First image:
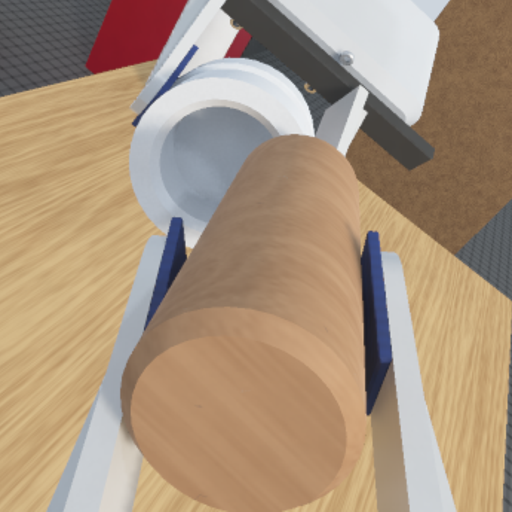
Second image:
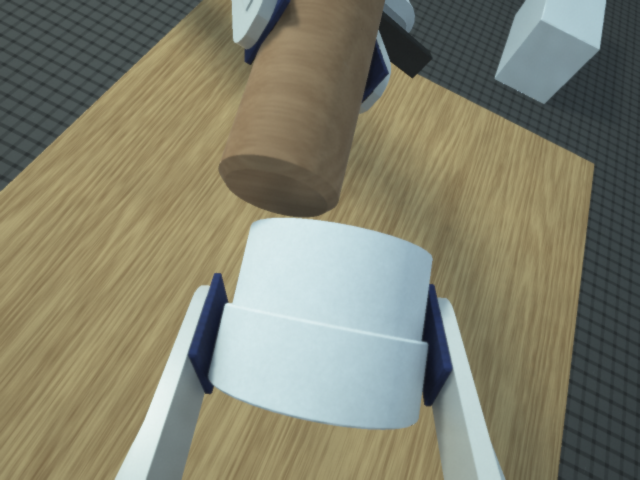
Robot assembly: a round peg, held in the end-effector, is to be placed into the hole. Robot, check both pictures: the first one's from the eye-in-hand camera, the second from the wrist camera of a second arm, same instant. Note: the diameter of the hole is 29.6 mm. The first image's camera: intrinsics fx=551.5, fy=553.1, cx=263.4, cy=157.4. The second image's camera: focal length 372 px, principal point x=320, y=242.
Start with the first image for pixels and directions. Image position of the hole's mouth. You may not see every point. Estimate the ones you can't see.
x=219, y=169

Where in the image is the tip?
x=297, y=190

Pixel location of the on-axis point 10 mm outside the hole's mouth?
x=212, y=182

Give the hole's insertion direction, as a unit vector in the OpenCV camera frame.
[0.06, -0.26, 0.96]

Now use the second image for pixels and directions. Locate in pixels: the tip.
x=276, y=196

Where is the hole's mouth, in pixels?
x=339, y=246

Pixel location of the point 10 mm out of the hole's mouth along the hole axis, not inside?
x=346, y=207

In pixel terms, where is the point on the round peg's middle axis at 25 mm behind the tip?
x=303, y=102

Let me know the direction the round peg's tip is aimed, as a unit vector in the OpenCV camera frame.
[-0.22, 0.93, -0.28]

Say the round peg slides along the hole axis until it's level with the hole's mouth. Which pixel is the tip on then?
x=270, y=224

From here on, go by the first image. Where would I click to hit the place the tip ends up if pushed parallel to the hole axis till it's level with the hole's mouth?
x=297, y=181

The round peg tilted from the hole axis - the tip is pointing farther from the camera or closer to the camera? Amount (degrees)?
3.8° closer

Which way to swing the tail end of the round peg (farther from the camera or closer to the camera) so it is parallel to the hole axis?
closer

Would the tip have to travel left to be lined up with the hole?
yes

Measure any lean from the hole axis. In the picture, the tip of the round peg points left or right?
right

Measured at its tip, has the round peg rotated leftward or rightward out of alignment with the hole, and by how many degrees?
Rightward, 4.1°
